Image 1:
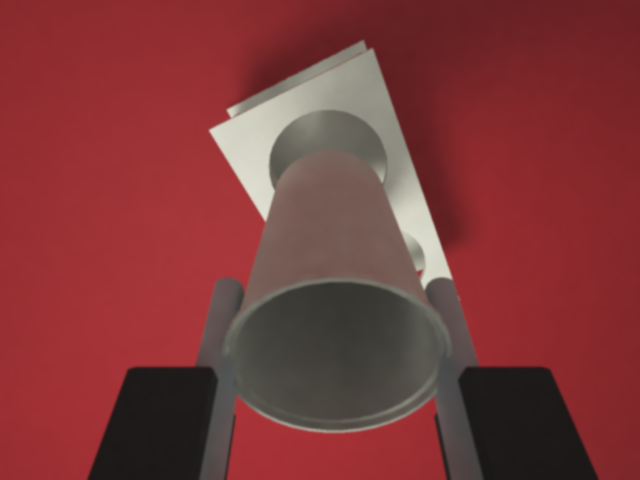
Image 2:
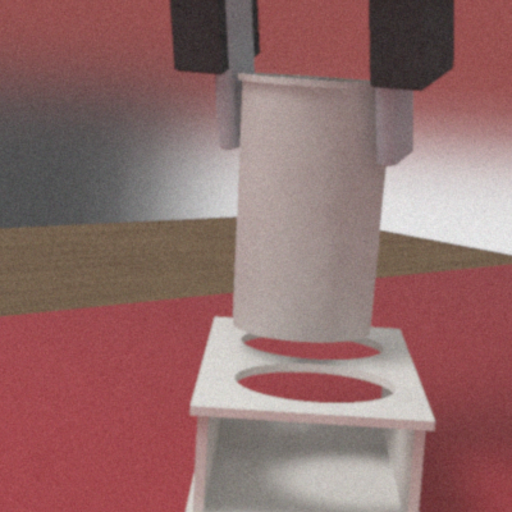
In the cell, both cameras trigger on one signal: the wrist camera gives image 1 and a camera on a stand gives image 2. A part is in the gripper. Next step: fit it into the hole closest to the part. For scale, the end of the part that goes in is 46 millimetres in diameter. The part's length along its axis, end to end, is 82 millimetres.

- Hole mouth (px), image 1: (327, 170)
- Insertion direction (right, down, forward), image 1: [0.00, -0.54, 0.84]
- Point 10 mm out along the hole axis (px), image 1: (328, 180)
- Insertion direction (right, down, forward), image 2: [-0.07, 0.98, 0.19]
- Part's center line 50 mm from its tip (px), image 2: (311, 177)
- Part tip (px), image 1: (329, 204)
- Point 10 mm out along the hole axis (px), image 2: (314, 314)
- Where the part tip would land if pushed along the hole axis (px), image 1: (328, 196)

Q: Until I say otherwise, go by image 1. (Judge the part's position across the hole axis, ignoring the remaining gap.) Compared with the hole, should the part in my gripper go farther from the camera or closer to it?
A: It should go closer to the camera.

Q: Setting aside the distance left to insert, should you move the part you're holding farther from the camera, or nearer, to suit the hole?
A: Nearer
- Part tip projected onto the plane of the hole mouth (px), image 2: (299, 349)
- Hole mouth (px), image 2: (312, 343)
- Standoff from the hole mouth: 8 mm
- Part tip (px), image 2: (301, 327)
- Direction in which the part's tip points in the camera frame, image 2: [-0.07, 0.98, 0.19]

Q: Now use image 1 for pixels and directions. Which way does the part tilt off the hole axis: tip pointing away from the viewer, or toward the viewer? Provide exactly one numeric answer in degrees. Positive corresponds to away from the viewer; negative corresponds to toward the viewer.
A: 0
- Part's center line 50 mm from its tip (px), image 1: (332, 279)

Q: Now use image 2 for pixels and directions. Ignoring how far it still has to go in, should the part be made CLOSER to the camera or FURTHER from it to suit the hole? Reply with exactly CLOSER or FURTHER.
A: FURTHER

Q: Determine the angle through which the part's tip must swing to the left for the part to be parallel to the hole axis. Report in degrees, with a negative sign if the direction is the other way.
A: 0

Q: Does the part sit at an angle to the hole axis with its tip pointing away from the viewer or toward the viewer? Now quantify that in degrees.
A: 0°
